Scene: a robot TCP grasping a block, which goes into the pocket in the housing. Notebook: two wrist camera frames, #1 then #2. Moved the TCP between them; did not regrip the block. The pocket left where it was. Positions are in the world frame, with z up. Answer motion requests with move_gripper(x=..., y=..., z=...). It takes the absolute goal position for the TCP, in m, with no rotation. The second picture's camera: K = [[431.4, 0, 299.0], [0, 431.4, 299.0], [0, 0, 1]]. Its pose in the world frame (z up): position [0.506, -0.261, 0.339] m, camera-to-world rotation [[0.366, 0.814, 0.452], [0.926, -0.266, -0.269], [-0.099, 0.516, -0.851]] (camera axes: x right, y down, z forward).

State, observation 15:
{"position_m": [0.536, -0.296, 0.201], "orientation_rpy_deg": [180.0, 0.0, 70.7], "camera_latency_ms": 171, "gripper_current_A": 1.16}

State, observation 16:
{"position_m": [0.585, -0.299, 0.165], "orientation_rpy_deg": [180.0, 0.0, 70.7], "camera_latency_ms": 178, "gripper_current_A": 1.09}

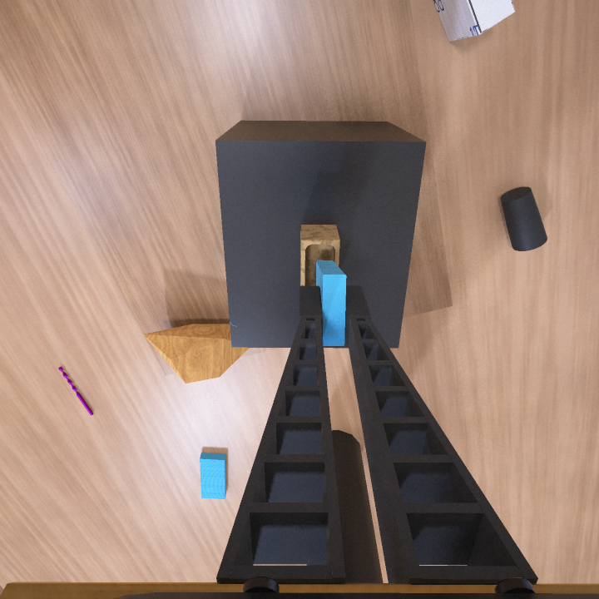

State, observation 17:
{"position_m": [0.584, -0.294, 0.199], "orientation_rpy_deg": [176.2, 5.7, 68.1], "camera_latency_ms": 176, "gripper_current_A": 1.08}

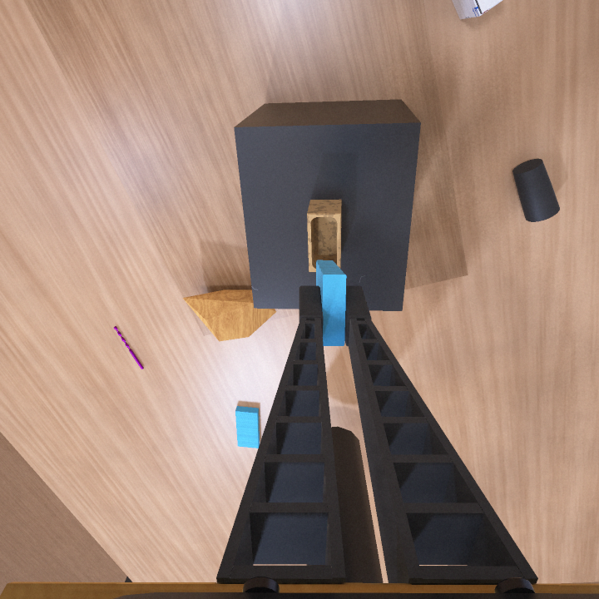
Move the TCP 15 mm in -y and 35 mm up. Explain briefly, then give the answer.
Now at [0.584, -0.294, 0.199]
Move by [0.000, -0.015, 0.035]
x: 0.584 + 0.000 = 0.584
y: -0.294 - 0.015 = -0.309
z: 0.199 + 0.035 = 0.234
Final answer: move_gripper(x=0.584, y=-0.309, z=0.234)
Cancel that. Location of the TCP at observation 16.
[0.585, -0.299, 0.165]
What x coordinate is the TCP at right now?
0.584
